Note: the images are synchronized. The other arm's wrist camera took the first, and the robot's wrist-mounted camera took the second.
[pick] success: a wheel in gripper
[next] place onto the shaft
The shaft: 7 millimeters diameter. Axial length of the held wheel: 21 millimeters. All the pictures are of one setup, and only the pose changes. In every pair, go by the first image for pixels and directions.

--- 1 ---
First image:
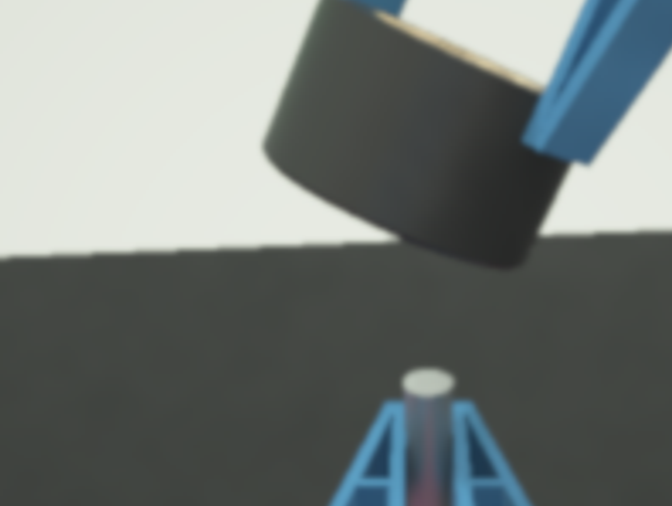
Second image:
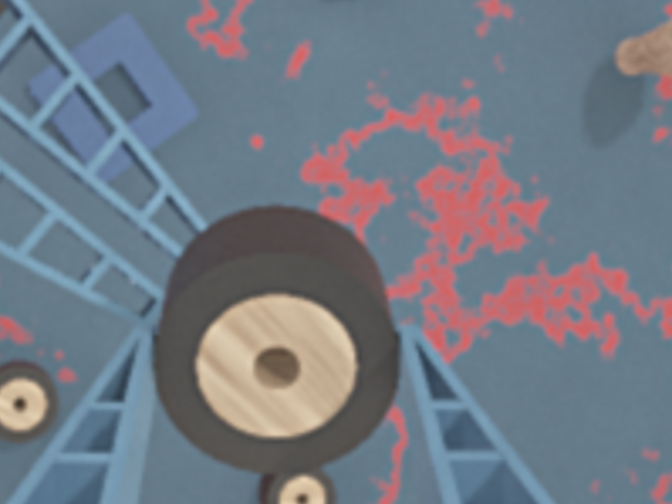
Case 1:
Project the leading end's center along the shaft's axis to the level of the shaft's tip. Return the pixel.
(398, 386)

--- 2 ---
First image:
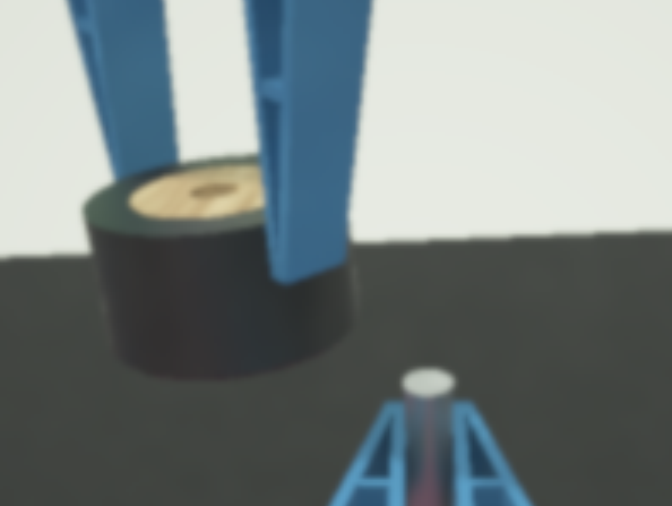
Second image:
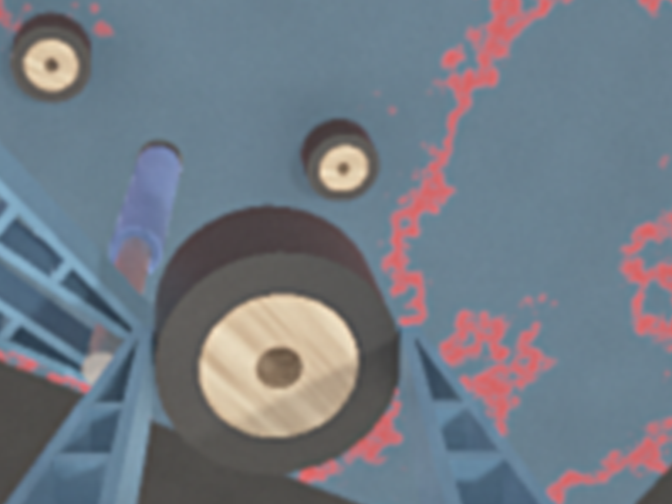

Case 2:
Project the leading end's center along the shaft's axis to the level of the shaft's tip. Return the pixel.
(238, 343)

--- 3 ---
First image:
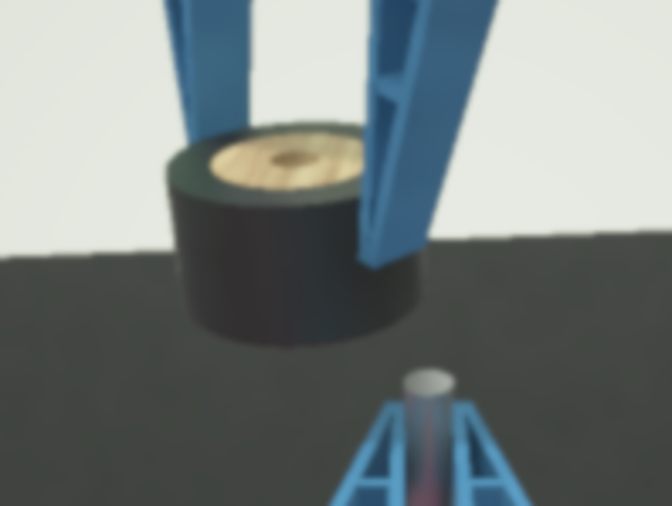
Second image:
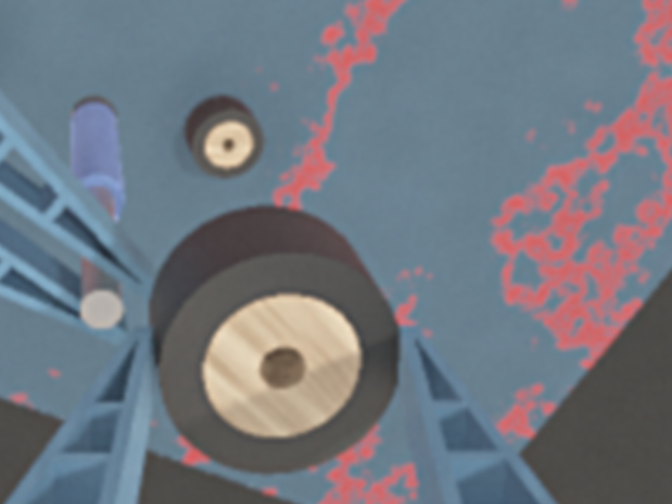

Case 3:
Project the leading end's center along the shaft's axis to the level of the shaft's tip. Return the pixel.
(307, 323)
